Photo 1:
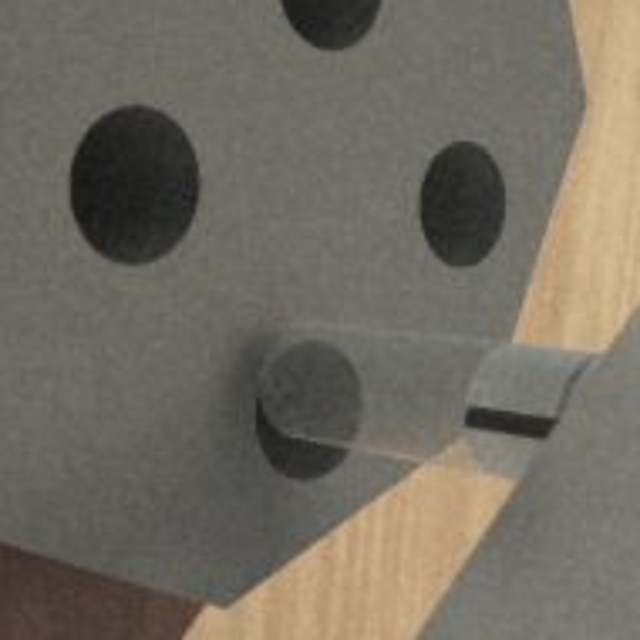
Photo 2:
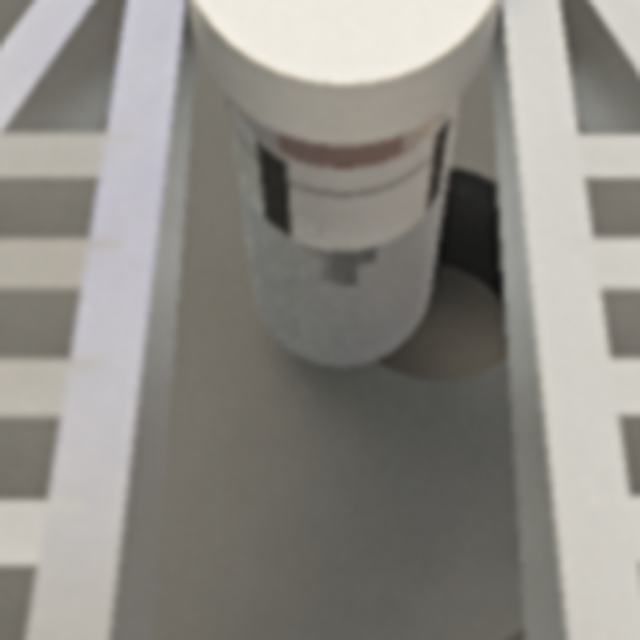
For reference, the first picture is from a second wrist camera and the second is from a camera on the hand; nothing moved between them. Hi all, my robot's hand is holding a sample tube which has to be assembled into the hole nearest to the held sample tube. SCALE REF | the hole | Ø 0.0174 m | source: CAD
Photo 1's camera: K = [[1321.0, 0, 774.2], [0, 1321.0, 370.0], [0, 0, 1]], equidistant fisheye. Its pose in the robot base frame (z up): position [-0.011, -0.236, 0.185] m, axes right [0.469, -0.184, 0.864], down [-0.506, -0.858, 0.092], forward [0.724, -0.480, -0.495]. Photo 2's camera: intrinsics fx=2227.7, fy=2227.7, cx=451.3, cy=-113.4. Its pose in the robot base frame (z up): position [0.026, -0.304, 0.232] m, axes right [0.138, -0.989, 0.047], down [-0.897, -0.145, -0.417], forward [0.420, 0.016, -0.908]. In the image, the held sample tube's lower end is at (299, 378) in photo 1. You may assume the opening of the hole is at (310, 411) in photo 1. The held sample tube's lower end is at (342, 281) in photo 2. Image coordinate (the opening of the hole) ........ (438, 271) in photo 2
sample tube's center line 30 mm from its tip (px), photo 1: (486, 407)
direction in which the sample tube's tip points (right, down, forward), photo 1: [-0.86, -0.09, 0.49]
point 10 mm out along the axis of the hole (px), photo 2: (444, 236)
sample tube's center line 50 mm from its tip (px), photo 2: (344, 51)
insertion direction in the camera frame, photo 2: [-0.05, 0.42, 0.91]
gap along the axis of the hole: 5.4 mm
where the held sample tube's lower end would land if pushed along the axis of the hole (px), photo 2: (342, 299)
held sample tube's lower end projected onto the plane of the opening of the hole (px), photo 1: (270, 374)

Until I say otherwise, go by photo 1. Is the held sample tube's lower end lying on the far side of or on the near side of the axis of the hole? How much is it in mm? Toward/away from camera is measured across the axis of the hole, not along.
near side, 7.1 mm

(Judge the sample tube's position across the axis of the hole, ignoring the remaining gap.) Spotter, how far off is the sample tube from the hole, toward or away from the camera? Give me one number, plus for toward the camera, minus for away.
+7.1 mm

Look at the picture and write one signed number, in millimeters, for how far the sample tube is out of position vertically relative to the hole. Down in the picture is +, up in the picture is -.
-3.5 mm

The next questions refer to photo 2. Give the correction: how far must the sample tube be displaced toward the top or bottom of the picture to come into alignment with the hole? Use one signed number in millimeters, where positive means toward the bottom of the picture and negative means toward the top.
-2.3 mm

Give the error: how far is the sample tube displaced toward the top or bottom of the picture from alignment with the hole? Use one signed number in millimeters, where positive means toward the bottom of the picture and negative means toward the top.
+2.3 mm
